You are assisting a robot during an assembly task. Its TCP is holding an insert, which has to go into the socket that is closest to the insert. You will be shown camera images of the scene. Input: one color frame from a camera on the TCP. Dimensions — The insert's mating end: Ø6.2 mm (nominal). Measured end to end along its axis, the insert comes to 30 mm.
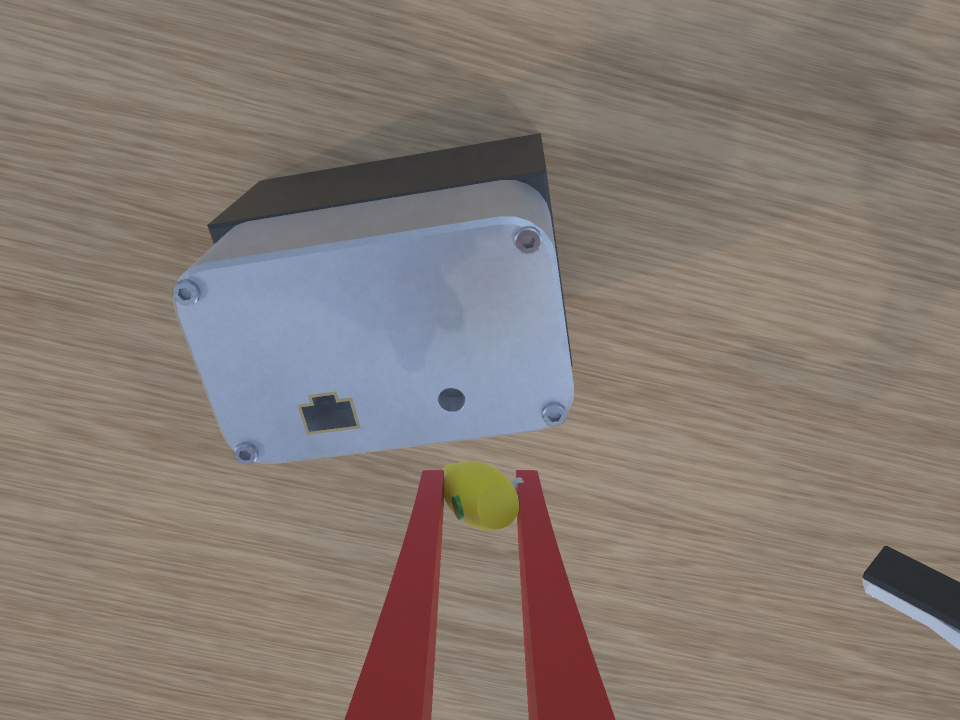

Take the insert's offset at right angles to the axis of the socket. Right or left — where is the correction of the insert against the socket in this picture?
Left
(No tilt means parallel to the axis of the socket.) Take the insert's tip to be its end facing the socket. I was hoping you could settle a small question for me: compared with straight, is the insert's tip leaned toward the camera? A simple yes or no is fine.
No
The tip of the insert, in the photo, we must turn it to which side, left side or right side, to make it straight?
right
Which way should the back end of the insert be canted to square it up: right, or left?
It should be canted left.
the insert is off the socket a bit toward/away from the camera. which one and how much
away, 0.6 mm
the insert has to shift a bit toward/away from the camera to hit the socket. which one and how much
toward, 0.6 mm
